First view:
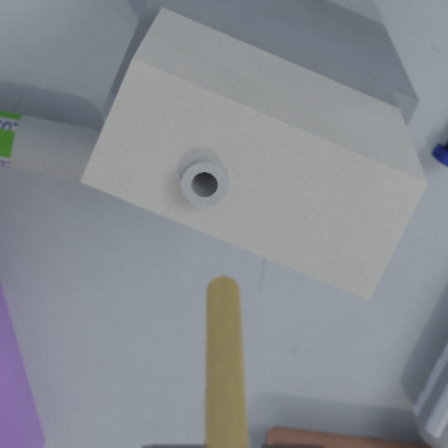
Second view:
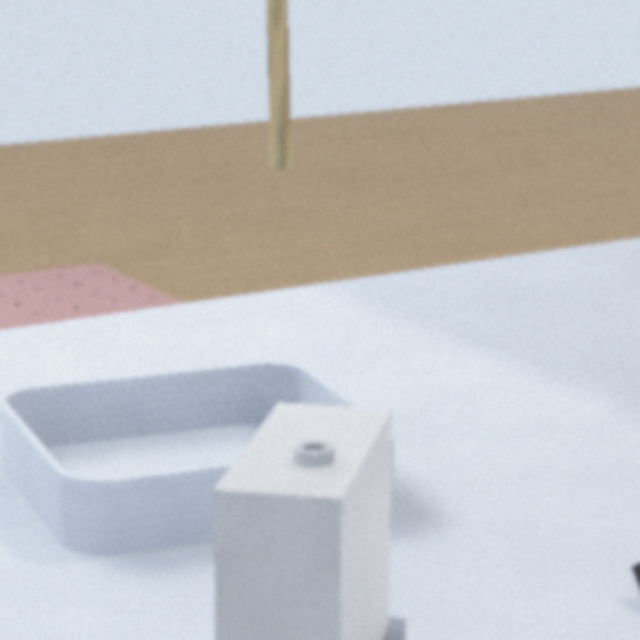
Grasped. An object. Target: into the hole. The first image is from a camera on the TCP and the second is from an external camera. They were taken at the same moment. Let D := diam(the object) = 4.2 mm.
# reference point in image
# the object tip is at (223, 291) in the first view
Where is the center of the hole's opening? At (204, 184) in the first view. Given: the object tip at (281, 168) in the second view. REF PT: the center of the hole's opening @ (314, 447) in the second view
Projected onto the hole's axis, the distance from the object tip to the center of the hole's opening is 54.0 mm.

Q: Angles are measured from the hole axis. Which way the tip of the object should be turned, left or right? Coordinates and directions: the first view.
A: It should be turned to the right.

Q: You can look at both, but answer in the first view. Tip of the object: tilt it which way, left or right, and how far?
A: 3° to the right

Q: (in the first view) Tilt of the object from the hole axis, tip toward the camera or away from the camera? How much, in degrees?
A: Away, 1 degree

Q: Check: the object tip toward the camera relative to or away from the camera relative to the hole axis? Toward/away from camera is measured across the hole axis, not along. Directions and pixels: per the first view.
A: Toward

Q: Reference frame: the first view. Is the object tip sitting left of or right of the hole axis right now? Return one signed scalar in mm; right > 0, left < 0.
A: 5.1

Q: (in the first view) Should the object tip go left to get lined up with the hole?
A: Yes
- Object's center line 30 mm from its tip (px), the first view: (226, 418)
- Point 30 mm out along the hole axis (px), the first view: (190, 253)
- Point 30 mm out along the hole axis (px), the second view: (314, 297)
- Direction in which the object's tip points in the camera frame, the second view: [0.00, 0.97, 0.22]
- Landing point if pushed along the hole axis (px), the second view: (281, 439)
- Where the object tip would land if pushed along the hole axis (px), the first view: (239, 156)

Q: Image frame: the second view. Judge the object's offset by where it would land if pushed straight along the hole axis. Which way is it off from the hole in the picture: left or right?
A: Left
